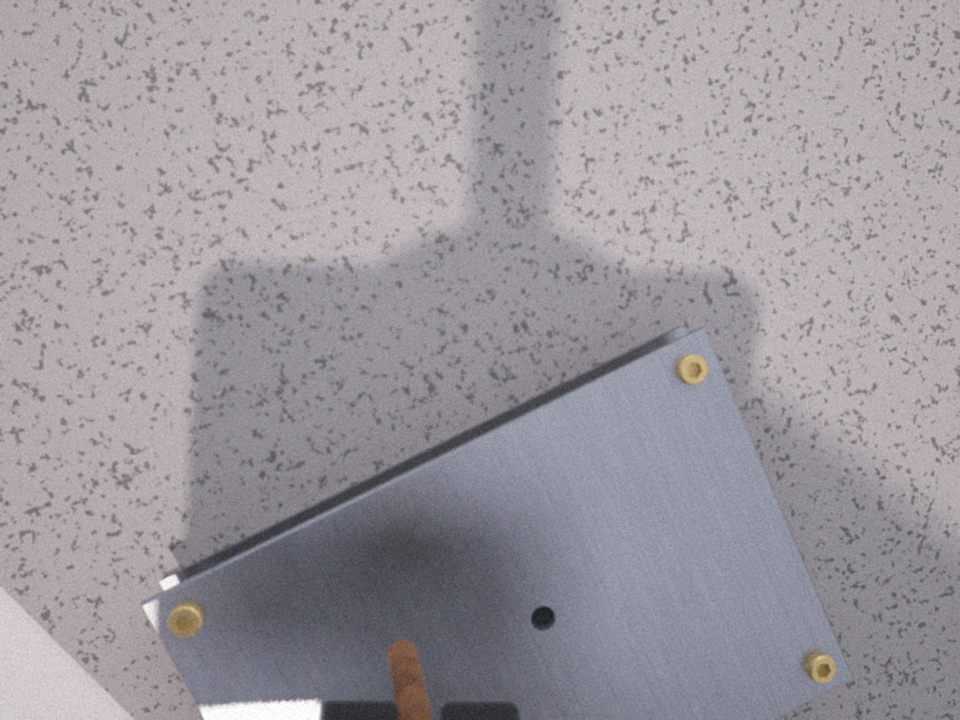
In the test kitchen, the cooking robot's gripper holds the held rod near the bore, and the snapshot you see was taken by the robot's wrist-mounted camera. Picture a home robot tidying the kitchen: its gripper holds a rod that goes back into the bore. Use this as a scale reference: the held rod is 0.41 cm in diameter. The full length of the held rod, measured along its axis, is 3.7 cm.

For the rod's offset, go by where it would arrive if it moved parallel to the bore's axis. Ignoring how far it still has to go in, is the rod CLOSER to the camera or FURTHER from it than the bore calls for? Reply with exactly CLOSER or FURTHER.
CLOSER
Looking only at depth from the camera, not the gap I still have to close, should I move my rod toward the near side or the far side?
Toward the far side.
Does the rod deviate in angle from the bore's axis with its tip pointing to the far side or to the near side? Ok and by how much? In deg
3° to the near side
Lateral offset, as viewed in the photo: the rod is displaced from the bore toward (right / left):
Left
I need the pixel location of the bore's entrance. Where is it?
(543, 618)
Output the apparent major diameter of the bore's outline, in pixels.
25
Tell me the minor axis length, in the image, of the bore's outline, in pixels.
24
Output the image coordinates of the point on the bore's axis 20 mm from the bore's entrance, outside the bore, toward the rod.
(572, 678)
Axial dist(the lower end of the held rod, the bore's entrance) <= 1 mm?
No
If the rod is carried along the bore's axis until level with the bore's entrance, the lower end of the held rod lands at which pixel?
(400, 592)
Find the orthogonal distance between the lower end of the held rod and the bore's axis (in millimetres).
25
